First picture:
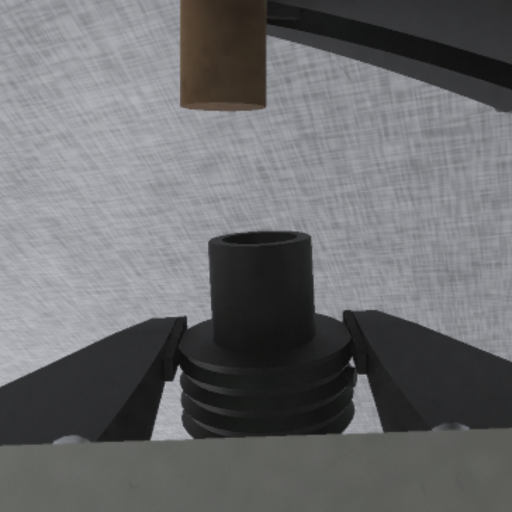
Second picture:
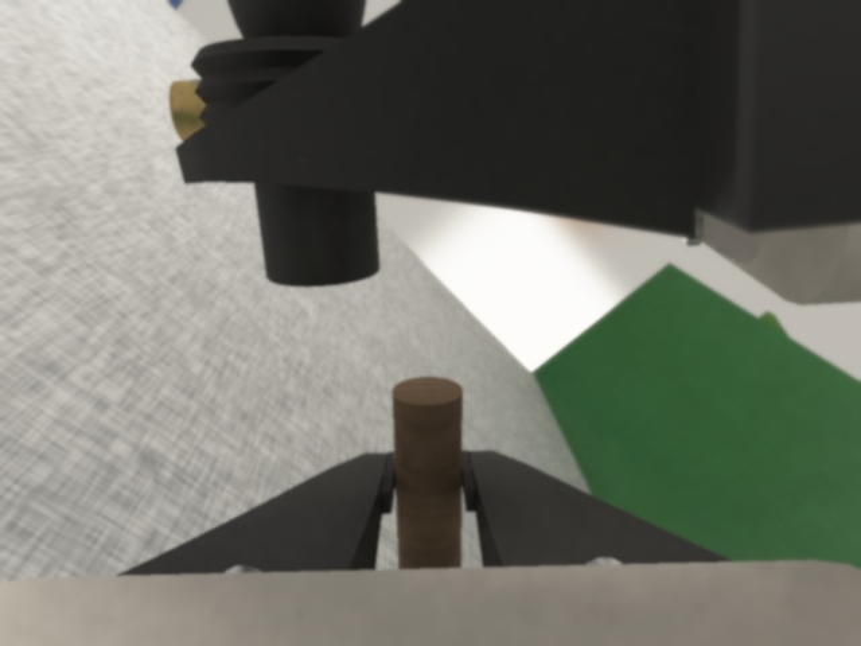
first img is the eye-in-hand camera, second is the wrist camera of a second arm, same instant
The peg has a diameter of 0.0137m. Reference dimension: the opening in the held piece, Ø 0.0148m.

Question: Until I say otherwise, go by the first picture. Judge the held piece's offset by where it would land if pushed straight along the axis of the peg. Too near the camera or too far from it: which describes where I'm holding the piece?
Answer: Too far from it.
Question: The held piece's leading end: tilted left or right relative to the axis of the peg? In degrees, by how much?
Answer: 3 degrees left
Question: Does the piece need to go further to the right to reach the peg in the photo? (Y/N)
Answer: N
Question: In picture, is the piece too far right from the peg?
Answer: Yes
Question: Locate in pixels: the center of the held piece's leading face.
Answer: [259, 237]
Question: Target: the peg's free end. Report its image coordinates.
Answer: [223, 107]
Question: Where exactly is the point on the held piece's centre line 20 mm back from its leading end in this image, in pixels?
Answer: [264, 340]
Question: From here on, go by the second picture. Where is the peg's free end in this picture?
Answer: [427, 390]
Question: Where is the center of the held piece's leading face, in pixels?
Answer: [324, 272]
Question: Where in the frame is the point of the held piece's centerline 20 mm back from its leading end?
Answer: [313, 156]
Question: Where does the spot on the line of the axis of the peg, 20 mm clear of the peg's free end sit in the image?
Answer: [426, 289]
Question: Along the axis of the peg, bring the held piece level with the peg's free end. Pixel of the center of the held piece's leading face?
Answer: [332, 393]
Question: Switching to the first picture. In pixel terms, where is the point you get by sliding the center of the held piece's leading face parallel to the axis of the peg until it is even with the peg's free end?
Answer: [260, 116]
